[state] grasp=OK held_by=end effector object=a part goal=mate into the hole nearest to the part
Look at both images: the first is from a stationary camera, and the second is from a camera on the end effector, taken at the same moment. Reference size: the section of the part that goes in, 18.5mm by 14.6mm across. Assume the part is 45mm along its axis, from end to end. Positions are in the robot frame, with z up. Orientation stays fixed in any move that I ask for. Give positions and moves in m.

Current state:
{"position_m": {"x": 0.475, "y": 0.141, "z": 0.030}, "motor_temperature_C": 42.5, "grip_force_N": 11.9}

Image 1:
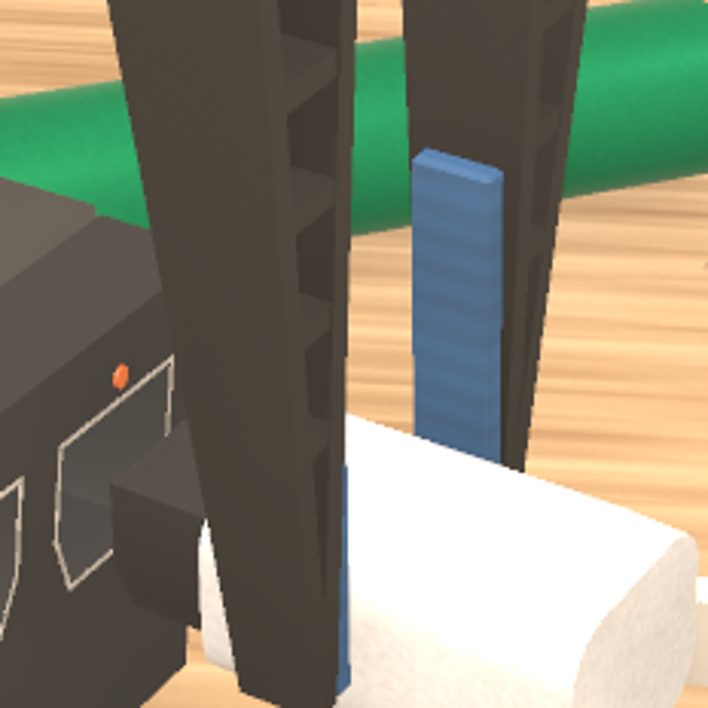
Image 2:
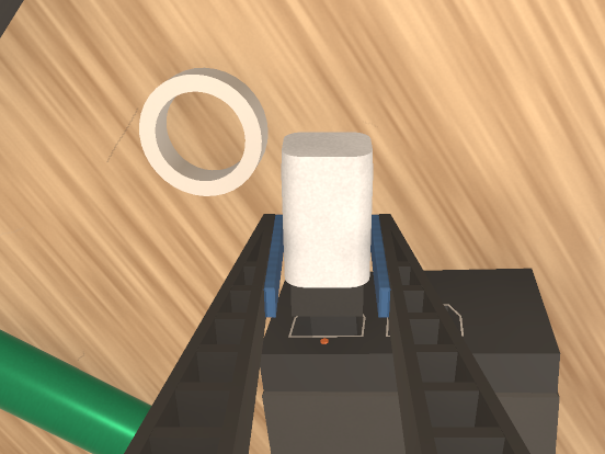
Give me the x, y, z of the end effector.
{"x": 0.475, "y": 0.141, "z": 0.030}
